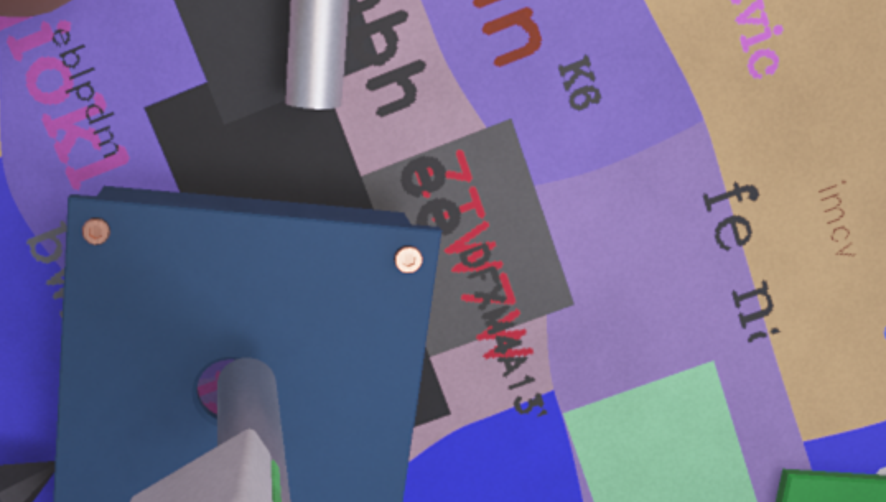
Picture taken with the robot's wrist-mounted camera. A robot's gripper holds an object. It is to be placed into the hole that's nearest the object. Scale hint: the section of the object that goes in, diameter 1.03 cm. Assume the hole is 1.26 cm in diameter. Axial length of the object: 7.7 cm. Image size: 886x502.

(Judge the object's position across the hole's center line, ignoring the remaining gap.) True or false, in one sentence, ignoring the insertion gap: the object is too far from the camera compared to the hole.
False, it is not too far from the camera.

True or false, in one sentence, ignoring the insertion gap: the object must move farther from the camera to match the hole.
True, it must move farther from the camera.

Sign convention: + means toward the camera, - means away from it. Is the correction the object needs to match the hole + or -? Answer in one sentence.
The correction is -.

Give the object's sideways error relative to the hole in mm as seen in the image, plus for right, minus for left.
+2.8 mm

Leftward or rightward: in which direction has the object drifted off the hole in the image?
Rightward

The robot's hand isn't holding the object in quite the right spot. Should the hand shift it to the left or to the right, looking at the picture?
It should shift it to the left.

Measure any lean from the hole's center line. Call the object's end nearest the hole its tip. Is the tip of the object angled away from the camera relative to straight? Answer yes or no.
no

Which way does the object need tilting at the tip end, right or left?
Right
